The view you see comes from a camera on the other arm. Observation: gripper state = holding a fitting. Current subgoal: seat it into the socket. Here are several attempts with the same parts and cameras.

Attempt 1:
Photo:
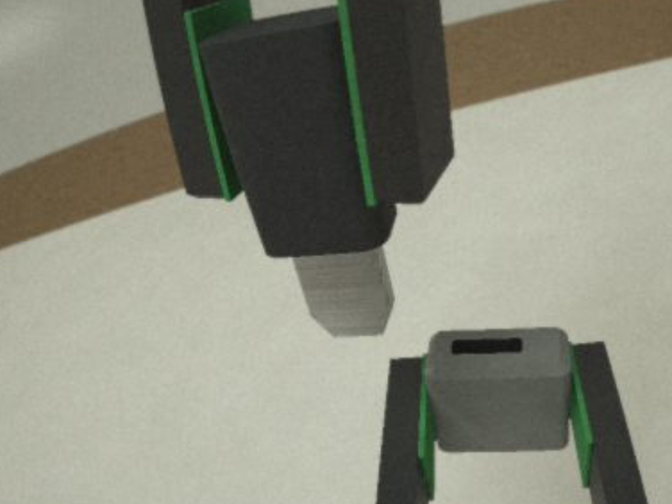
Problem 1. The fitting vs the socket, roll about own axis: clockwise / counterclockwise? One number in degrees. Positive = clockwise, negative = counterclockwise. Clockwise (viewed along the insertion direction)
0
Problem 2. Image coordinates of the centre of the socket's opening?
(486, 346)
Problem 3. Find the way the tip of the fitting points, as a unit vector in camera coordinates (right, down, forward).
[0.12, 0.87, 0.47]

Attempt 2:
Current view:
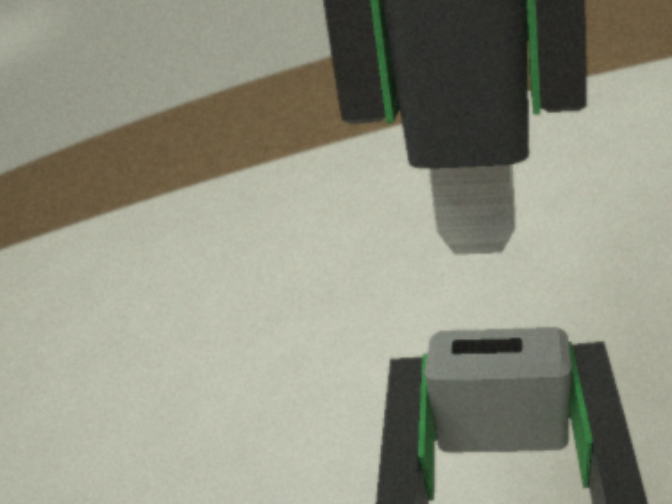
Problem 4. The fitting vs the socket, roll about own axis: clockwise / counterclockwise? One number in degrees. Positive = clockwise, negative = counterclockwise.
0
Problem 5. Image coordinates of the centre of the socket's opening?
(486, 346)
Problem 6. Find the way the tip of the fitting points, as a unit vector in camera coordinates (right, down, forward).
[0.08, 0.87, 0.48]

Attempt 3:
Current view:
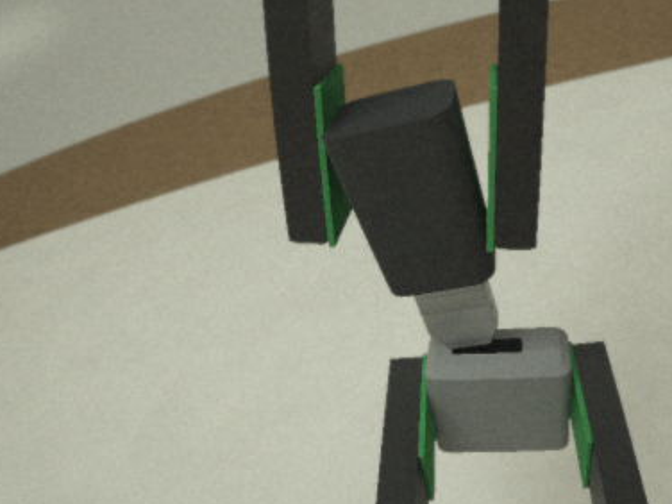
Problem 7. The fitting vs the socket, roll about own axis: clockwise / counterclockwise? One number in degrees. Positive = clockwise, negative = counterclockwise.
0
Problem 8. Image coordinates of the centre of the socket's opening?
(486, 346)
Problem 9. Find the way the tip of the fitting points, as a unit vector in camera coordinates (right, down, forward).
[0.25, 0.82, 0.52]

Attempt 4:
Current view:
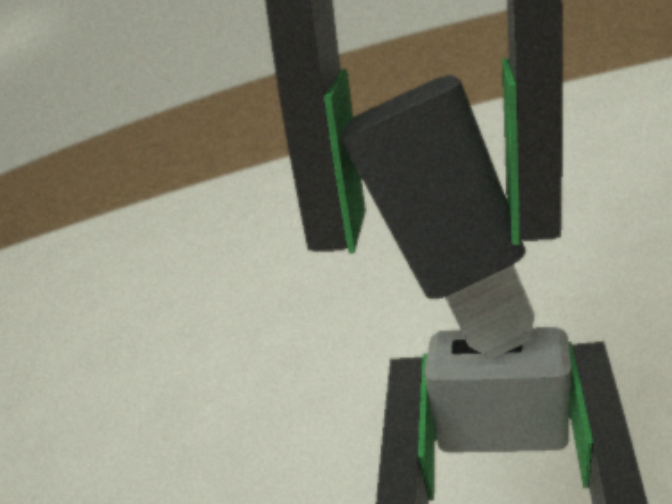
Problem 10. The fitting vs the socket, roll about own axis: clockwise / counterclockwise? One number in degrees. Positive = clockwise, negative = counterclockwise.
-17
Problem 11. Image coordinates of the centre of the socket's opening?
(486, 346)
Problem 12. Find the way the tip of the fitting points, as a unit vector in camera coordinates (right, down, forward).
[0.37, 0.85, 0.38]

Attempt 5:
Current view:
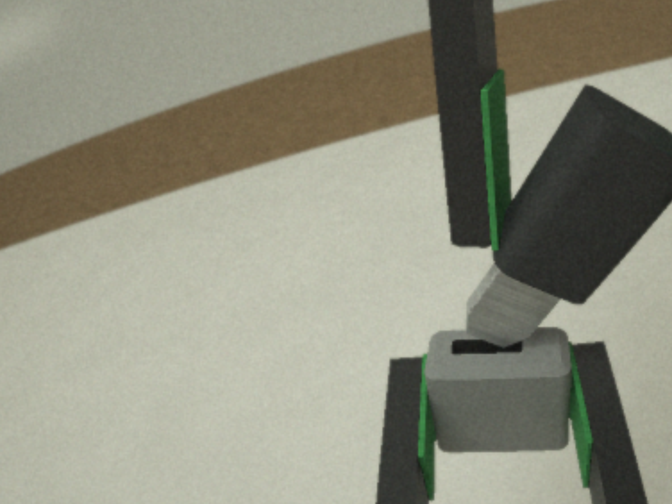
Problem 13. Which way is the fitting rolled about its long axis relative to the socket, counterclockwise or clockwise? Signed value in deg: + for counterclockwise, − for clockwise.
5
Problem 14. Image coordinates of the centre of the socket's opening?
(486, 346)
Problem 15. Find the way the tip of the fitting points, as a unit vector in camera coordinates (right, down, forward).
[-0.48, 0.74, 0.47]

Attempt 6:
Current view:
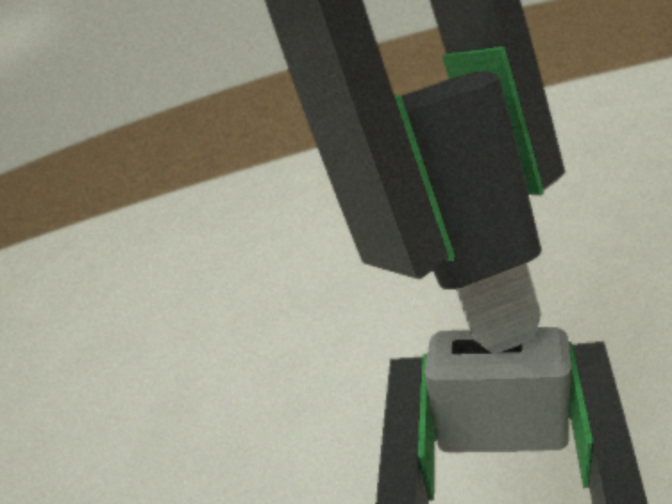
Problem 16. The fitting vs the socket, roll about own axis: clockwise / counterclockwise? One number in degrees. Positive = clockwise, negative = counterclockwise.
-18
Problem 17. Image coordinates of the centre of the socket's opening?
(486, 346)
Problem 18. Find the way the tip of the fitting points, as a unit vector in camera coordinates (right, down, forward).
[0.28, 0.88, 0.38]
